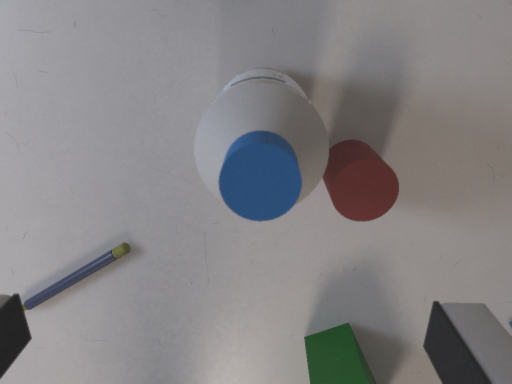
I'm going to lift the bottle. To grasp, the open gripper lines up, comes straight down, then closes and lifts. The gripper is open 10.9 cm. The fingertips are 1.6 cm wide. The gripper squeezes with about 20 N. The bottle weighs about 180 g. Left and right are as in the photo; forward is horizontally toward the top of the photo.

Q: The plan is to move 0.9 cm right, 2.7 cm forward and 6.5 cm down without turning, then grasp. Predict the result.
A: It's held firmly, and lifts cleanly.
